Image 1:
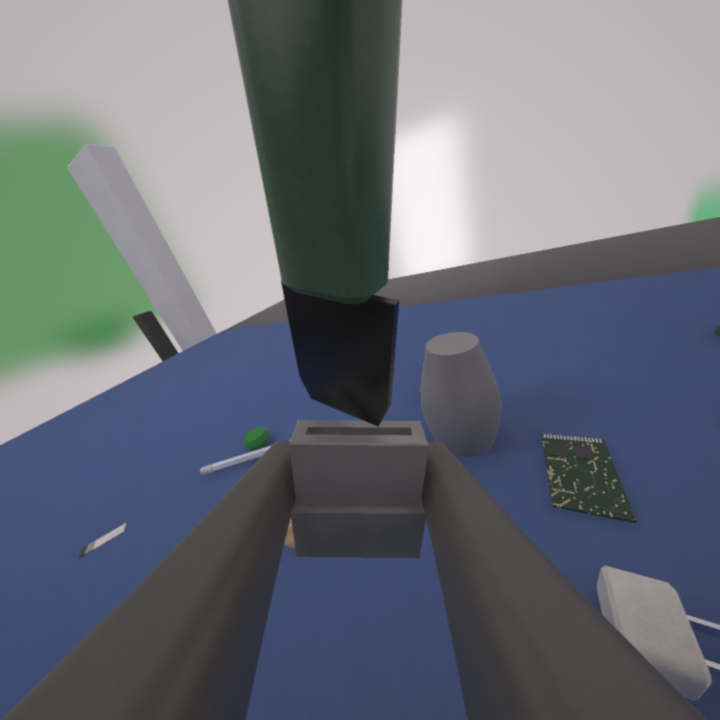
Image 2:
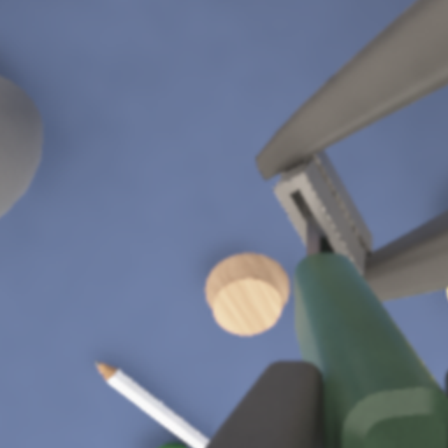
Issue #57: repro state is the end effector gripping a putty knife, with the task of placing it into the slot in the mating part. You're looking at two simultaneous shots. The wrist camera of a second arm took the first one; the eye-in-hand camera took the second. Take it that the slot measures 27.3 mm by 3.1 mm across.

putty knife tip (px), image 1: (343, 410)
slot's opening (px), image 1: (359, 431)
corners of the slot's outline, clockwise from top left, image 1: (307, 426), (410, 427), (412, 435), (305, 434)
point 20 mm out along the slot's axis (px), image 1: (359, 360)
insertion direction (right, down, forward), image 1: [-0.01, 0.92, 0.40]
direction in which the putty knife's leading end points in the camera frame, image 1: [0.02, 0.80, 0.60]
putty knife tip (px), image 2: (308, 259)
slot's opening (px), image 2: (318, 234)
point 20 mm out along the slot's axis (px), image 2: (310, 258)
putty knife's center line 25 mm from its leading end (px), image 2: (319, 284)
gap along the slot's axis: 2.6 mm
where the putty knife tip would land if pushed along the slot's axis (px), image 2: (309, 255)
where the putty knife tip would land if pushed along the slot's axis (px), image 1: (343, 418)
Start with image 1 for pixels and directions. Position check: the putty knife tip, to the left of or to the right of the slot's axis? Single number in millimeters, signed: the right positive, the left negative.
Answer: -4.0
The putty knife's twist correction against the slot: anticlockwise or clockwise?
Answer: The twist correction is anticlockwise.
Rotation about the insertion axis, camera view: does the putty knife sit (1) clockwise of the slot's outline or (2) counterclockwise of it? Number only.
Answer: 1
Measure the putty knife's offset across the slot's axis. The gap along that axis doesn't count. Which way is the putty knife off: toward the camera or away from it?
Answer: Away from the camera, 5.5 mm.
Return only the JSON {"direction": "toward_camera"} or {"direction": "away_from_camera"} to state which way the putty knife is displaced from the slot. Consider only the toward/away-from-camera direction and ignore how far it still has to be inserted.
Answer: {"direction": "away_from_camera"}
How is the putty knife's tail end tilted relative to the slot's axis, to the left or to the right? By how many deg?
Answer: 2° left
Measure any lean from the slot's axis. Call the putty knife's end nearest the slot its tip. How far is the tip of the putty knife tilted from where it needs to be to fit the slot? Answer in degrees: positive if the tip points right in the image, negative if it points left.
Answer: +2°
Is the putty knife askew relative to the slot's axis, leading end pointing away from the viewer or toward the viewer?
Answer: away
